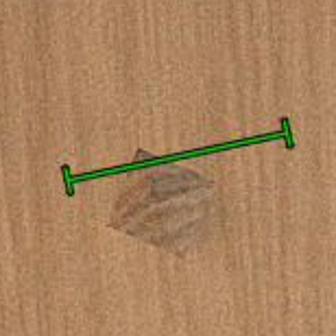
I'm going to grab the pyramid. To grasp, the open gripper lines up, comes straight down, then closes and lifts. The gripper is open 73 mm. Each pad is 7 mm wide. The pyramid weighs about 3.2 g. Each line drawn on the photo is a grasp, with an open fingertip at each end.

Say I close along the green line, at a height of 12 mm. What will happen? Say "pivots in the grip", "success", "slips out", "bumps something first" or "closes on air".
closes on air
